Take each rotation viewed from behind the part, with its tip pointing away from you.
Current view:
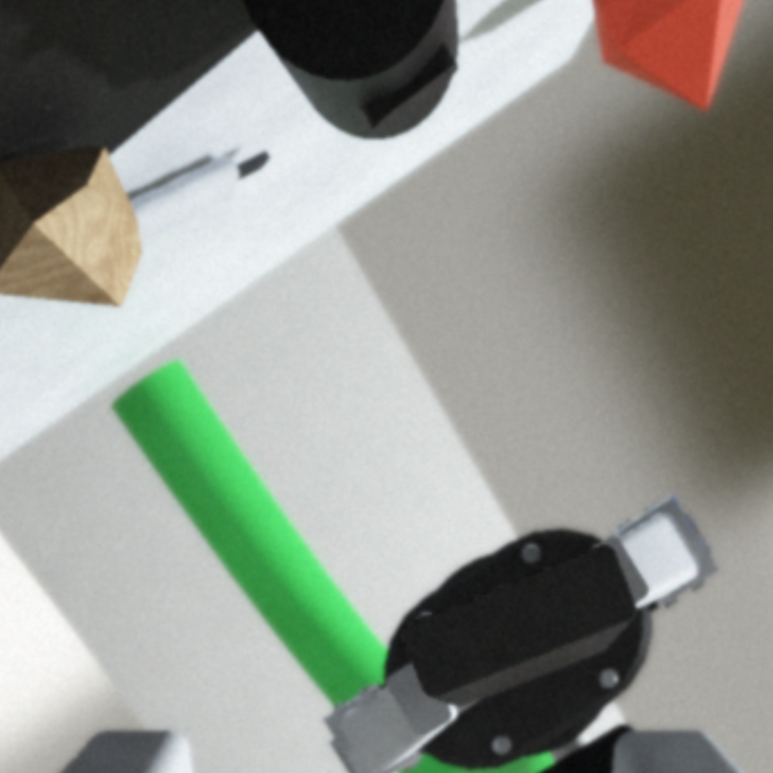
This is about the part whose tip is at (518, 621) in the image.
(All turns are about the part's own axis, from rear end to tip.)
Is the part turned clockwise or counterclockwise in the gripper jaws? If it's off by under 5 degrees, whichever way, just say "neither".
counterclockwise
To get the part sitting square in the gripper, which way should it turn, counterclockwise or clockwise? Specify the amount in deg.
10.7 degrees clockwise
